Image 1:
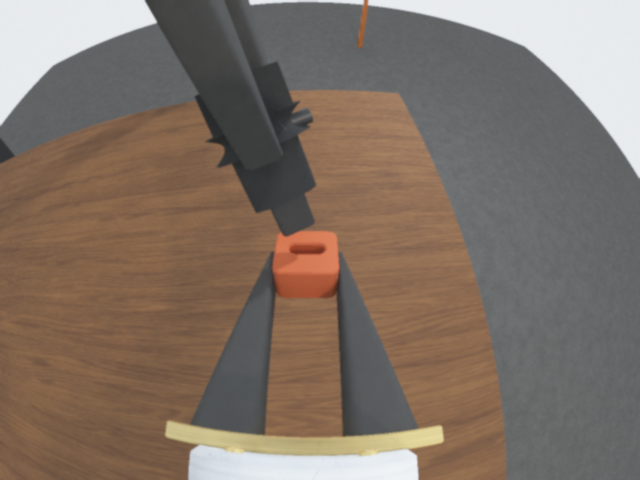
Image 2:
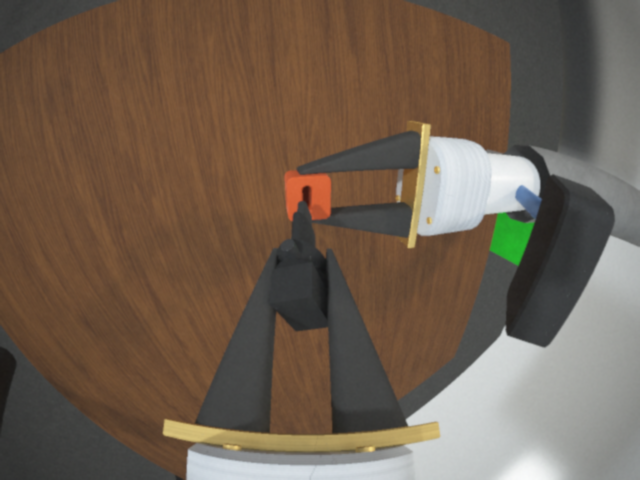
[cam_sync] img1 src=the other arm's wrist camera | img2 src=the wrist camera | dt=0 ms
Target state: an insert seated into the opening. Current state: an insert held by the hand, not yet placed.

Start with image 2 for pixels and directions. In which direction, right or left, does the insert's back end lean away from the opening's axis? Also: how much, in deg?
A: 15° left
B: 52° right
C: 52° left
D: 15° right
A
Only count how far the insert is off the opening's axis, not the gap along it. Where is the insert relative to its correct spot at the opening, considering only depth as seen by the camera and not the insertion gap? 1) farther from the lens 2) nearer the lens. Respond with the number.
1
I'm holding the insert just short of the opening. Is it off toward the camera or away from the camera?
It's off away from the camera.
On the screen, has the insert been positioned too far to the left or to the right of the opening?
It has been positioned too far to the left.
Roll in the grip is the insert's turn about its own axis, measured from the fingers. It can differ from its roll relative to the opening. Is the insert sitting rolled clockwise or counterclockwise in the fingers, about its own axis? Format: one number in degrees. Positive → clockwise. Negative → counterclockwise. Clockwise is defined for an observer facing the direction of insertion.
-18
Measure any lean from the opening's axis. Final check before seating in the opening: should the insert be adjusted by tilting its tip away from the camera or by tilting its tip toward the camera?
It should be adjusted by tilting its tip 16° away from the camera.
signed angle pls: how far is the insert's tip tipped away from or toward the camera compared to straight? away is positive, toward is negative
-16°
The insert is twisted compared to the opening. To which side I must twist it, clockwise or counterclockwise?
Clockwise
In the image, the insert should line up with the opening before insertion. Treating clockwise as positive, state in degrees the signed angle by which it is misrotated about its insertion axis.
-18°
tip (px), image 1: [299, 228]
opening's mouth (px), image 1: [306, 248]
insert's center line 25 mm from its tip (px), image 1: [275, 173]
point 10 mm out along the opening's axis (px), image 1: [306, 230]
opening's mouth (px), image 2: [307, 199]
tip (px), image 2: [304, 210]
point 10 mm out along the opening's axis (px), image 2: [310, 205]
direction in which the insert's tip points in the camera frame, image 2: [-0.02, -0.75, 0.66]
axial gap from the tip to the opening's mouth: 8.5 mm
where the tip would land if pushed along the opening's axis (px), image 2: [302, 204]
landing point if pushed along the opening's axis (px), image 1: [299, 243]
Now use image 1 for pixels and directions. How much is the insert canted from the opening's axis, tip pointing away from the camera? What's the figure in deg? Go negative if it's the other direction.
-11
